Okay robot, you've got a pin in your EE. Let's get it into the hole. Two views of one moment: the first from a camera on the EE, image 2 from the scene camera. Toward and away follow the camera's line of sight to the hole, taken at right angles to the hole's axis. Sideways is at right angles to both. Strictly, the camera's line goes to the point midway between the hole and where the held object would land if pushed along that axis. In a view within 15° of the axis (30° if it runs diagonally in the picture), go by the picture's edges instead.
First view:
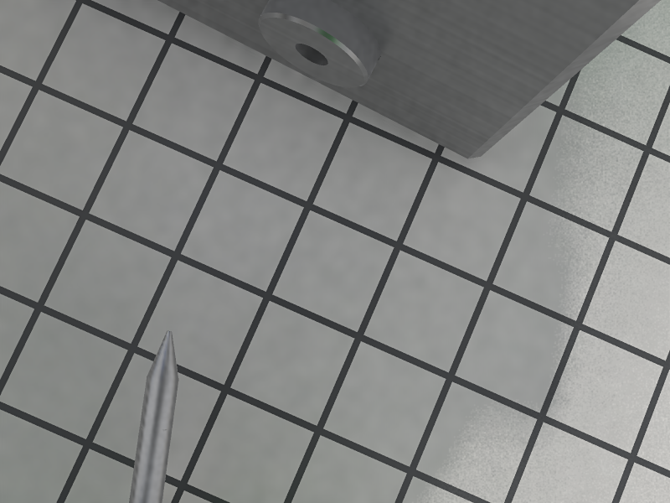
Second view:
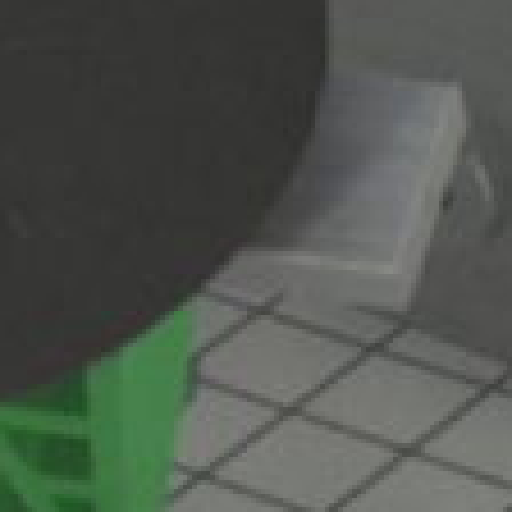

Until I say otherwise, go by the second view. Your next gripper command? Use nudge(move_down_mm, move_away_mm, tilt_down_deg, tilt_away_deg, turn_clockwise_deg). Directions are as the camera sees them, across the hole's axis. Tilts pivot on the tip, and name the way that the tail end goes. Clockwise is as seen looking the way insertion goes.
nudge(-1.8, -1.4, -13, 16, 0)
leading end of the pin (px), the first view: (169, 331)
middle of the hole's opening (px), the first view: (311, 54)
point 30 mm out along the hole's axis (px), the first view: (197, 268)
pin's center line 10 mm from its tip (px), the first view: (157, 413)
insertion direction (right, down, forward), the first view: [0.45, -0.89, 0.10]
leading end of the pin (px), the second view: (199, 360)
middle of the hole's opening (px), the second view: (433, 191)
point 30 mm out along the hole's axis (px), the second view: (251, 306)
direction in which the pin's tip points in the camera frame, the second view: [0.31, -0.47, 0.83]
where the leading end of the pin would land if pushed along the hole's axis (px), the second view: (434, 210)
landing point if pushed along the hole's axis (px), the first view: (312, 62)

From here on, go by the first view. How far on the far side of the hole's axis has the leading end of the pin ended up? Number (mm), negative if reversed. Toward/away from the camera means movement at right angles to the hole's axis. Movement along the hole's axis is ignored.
+2.3

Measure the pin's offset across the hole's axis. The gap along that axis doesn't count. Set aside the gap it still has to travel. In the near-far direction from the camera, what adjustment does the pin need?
Move it nearer the camera.
